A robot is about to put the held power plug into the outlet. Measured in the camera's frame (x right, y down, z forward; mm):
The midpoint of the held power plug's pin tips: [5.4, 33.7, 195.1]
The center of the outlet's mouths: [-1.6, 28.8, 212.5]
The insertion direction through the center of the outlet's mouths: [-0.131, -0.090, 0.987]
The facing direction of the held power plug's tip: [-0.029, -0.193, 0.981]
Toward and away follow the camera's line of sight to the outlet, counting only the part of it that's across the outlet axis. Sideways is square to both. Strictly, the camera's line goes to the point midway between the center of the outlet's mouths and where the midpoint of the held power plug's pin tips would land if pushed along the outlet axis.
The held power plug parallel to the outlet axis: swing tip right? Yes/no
no
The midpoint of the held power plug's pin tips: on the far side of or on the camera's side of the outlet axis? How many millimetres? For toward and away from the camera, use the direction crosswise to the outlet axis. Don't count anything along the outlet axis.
far side, 5.1 mm
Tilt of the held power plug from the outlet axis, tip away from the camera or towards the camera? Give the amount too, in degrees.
towards, 2°
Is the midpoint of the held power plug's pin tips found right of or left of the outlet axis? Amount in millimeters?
right, 2.4 mm
